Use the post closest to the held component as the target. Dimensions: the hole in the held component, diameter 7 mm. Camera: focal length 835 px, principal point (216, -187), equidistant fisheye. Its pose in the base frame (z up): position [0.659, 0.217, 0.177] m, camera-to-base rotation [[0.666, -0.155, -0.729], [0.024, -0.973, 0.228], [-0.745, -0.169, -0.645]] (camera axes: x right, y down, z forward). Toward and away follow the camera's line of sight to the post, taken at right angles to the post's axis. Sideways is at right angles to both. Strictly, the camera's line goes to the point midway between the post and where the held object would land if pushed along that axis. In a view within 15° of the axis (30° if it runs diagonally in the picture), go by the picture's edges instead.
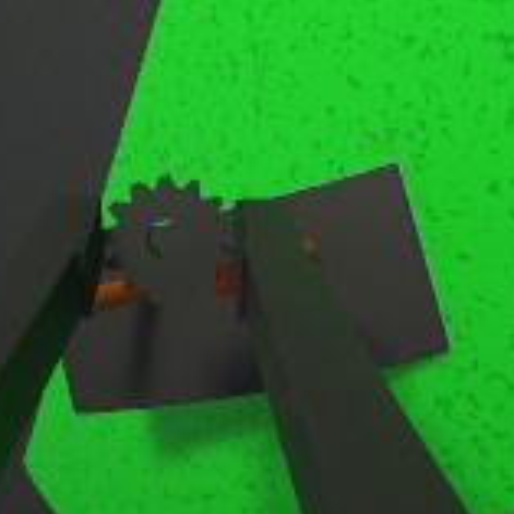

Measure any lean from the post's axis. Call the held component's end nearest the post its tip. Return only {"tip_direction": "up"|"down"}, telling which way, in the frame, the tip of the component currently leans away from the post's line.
{"tip_direction": "up"}

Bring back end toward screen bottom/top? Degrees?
Toward screen top, 7°

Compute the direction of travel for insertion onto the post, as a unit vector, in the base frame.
[-0.44, -0.18, -0.88]

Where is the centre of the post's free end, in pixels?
(224, 280)

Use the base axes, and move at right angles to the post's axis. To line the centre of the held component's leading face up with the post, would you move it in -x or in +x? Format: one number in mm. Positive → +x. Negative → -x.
+5.1

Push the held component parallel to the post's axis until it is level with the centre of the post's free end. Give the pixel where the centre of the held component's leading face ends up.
(206, 231)

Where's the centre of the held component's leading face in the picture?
(170, 236)

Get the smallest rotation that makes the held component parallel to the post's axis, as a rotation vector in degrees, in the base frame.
[2, -20, 3]

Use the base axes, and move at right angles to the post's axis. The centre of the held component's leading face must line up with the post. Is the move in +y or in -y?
-y

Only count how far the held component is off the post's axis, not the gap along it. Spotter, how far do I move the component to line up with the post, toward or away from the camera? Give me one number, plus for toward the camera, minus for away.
+1.1 mm

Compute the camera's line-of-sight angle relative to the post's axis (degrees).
22 degrees

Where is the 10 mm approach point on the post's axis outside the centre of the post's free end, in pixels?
(205, 286)

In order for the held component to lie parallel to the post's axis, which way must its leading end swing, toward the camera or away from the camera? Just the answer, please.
toward

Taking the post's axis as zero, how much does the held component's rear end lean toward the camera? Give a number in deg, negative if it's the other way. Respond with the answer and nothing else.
+20

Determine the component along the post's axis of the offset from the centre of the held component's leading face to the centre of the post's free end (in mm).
17.0 mm

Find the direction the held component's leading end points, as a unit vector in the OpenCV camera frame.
[0.01, 0.40, 0.92]

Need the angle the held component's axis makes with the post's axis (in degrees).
21 degrees
